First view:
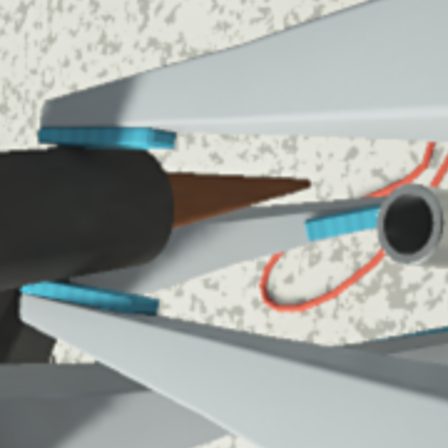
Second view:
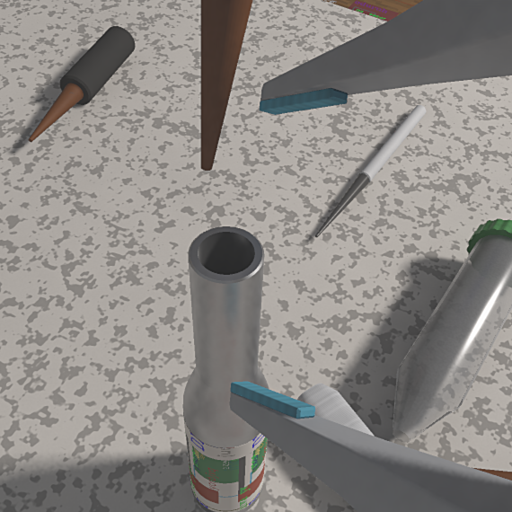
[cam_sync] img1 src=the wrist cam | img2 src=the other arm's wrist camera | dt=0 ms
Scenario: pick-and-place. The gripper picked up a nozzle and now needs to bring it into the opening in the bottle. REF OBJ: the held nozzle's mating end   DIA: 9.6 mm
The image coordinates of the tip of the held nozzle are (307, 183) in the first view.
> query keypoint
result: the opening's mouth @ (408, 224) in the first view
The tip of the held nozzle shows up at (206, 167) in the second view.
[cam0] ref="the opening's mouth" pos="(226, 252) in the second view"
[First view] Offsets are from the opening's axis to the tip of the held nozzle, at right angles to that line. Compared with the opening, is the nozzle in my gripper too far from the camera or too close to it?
It's too far from the camera.
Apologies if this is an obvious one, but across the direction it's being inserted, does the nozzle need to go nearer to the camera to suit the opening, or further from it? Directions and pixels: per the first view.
nearer
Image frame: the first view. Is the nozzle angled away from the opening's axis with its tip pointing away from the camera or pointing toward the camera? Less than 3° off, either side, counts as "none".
away
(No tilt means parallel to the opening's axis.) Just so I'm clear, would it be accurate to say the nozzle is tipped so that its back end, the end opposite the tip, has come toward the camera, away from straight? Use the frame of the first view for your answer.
Yes
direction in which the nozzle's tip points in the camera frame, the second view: [-0.20, 0.75, 0.63]
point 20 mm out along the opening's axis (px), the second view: (226, 178)
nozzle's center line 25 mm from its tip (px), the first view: (209, 195)
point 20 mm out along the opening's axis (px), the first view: (340, 215)
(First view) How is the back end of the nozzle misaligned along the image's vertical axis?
Tilted down
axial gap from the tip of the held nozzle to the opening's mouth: 26.3 mm
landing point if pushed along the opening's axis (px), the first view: (398, 198)
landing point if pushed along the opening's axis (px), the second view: (209, 269)
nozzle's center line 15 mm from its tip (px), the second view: (216, 84)
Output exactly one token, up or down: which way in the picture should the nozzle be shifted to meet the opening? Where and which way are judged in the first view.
down
